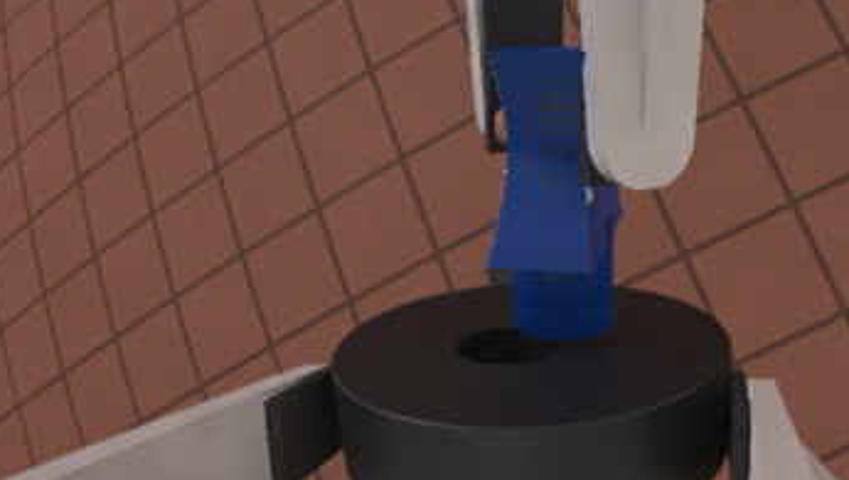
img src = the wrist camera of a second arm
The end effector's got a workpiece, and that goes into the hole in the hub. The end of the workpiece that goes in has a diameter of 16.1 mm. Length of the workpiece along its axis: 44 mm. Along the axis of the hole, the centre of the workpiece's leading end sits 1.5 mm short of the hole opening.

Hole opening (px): (509, 344)
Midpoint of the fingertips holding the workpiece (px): (571, 163)
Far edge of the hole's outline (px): (510, 326)
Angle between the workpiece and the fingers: 2 degrees
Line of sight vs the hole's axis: 69 degrees
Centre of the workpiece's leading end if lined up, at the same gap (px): (509, 335)
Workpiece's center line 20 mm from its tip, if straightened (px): (558, 202)
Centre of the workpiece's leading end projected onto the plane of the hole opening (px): (563, 333)
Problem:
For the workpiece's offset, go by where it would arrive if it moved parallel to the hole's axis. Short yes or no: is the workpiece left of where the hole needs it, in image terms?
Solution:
No
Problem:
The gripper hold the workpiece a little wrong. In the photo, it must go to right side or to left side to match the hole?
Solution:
Left side
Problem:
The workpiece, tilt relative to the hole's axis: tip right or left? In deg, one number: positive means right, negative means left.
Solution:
-2
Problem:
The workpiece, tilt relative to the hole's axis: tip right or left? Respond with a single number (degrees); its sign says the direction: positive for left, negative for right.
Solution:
2
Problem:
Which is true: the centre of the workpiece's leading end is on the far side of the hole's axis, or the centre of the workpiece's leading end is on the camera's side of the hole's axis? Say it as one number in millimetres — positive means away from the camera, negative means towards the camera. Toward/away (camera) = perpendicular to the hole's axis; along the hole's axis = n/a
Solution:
3.8
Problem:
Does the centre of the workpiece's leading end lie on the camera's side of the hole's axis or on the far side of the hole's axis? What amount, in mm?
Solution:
3.8 mm to the far side
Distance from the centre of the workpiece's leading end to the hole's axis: 9.5 mm
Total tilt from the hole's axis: 3 degrees
